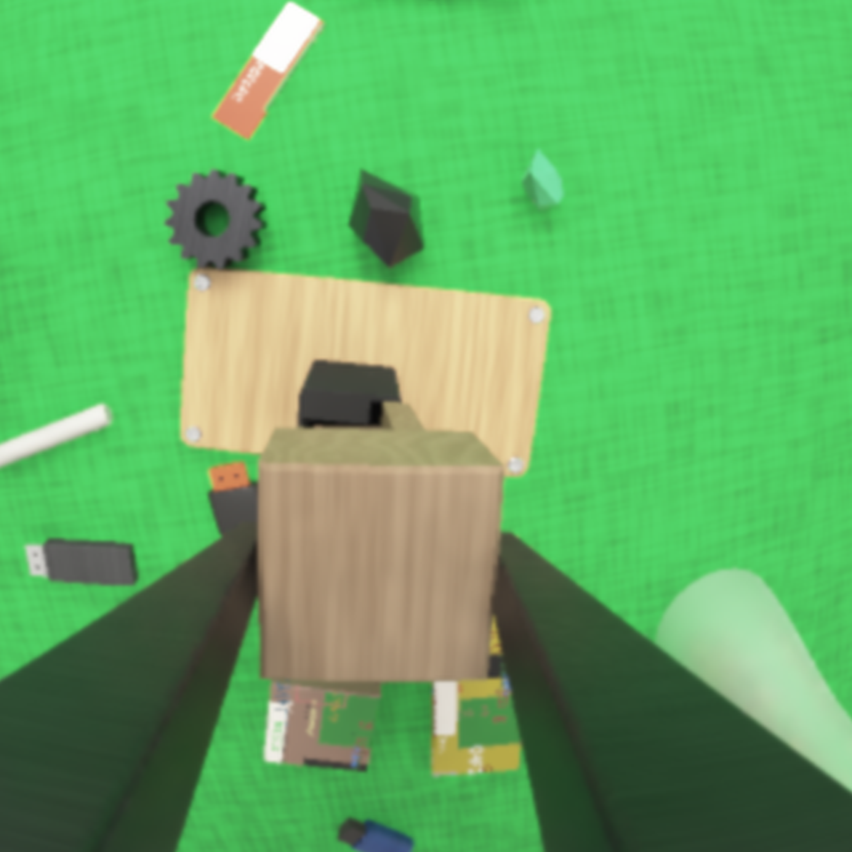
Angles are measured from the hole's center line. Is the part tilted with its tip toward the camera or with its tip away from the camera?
It's tilted 5.0° with its tip away from the camera.
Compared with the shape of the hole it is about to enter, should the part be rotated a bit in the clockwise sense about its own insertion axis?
Yes
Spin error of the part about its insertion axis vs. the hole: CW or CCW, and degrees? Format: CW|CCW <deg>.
CCW 4.0
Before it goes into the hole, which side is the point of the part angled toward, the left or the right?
It's angled toward the left.
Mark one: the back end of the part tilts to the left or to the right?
right
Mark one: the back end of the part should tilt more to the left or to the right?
left
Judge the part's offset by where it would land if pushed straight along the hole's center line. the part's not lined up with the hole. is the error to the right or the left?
to the right
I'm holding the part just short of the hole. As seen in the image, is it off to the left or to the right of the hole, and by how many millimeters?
To the right, 4.4 mm
